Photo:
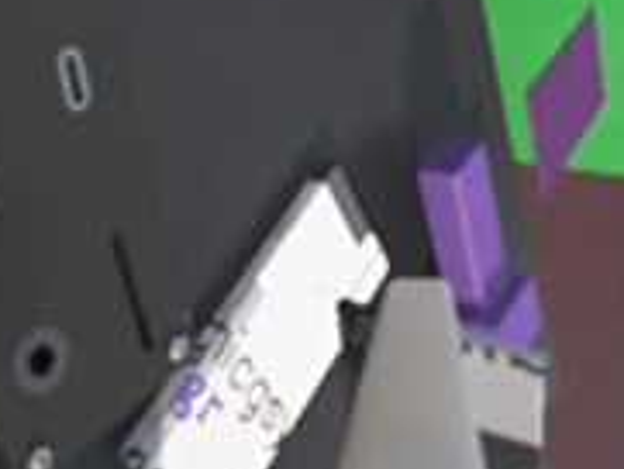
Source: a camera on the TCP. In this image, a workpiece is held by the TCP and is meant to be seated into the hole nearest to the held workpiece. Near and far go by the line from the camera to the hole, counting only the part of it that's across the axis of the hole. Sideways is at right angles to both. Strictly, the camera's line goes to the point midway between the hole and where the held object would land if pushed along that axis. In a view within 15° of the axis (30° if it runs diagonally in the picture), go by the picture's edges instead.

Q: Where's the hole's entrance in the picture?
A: (132, 294)
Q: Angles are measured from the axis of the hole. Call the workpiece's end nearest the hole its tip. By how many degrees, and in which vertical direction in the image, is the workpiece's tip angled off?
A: 3° up
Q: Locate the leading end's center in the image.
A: (344, 362)
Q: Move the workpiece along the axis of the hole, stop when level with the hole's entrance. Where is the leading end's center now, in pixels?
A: (133, 294)
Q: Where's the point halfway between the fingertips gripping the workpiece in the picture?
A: (424, 376)
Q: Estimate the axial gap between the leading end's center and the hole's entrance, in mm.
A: 44.9
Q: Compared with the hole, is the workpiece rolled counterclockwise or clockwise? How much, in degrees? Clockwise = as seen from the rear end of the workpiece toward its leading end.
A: 1 degree clockwise
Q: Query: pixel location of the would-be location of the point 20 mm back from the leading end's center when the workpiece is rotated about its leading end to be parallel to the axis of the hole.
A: (463, 395)
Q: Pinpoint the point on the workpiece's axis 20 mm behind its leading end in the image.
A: (465, 402)
